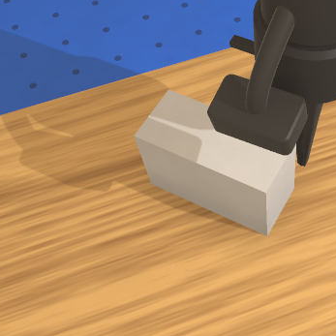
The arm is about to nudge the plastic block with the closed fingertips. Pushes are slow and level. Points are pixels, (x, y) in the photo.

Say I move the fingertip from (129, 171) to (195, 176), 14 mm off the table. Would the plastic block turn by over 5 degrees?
No
